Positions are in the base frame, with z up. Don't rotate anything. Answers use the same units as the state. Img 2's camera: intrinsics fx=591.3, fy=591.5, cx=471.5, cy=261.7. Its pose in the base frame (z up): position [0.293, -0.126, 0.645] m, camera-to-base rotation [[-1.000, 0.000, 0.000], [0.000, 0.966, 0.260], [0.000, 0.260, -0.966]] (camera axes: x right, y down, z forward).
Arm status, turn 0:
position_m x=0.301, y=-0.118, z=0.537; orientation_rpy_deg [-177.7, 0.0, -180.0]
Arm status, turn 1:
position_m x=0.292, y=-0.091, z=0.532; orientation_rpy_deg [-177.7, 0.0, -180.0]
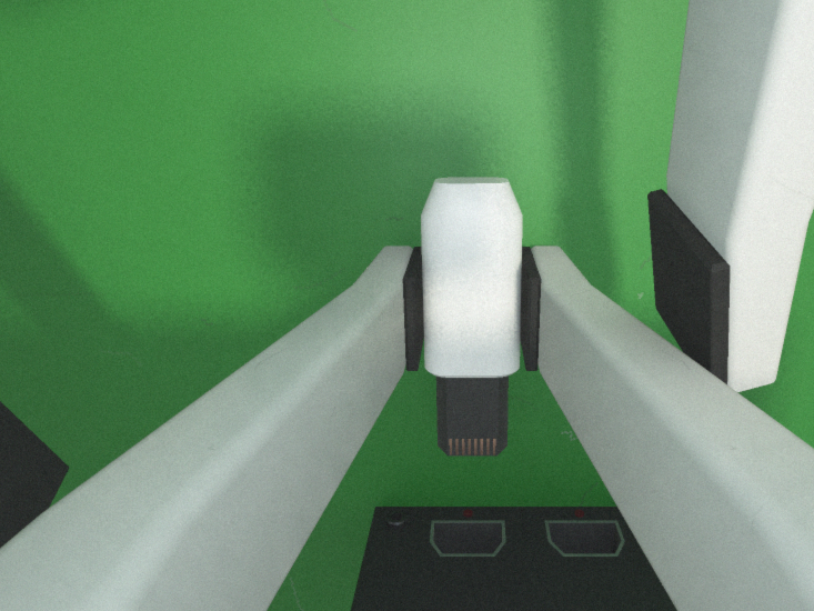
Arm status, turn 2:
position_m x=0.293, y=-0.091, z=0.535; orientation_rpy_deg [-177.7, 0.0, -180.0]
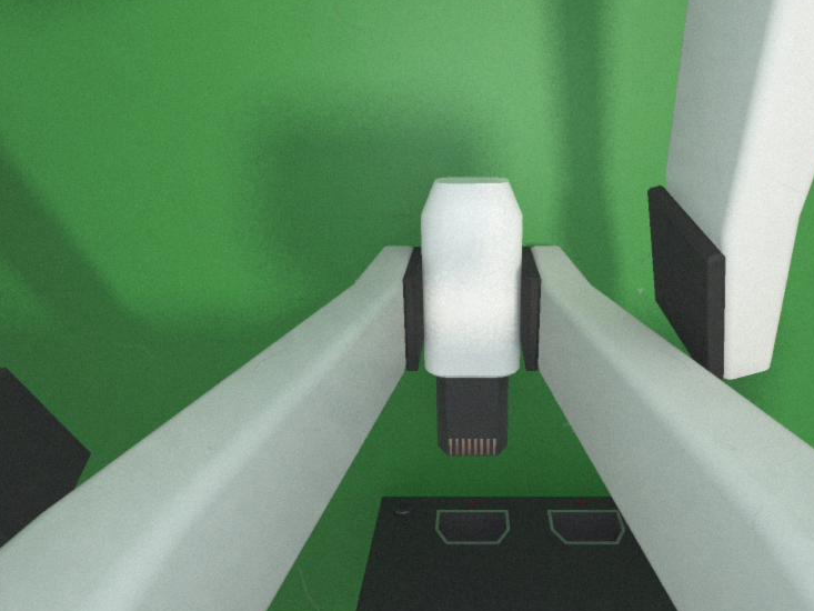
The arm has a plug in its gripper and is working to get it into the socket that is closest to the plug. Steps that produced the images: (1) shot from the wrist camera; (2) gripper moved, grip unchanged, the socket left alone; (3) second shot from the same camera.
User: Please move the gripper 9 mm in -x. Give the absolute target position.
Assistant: x=0.284, y=-0.091, z=0.535
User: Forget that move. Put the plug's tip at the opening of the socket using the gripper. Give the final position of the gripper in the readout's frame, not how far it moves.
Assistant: x=0.293, y=-0.071, z=0.535
